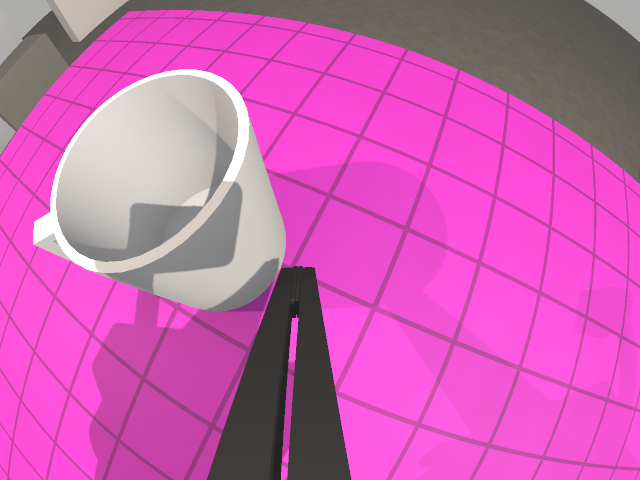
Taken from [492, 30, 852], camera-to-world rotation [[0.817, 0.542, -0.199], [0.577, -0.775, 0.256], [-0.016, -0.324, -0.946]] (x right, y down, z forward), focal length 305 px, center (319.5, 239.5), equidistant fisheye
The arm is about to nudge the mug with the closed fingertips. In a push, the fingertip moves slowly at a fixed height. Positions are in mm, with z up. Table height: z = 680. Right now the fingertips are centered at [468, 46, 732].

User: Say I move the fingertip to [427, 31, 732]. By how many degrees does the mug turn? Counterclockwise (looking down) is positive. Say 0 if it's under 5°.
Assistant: -9

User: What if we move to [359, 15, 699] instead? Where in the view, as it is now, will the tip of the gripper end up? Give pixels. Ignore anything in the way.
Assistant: [138, 223]

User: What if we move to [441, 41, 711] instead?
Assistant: [253, 259]

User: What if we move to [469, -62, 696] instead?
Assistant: [192, 443]

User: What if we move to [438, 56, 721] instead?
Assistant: [263, 226]

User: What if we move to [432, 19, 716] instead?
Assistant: [208, 283]

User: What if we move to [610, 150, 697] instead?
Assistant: [571, 272]
